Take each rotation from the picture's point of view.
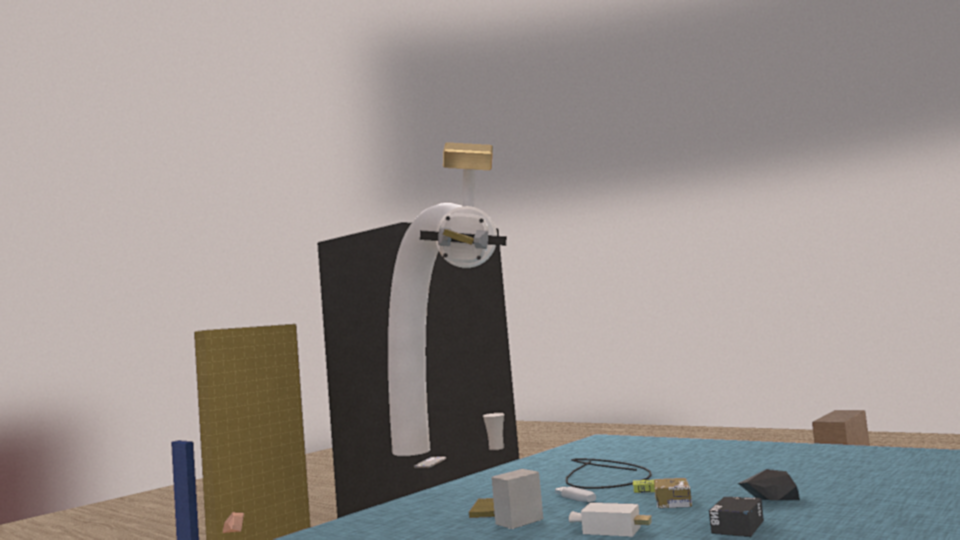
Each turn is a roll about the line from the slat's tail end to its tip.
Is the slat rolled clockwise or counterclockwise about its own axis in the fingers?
clockwise
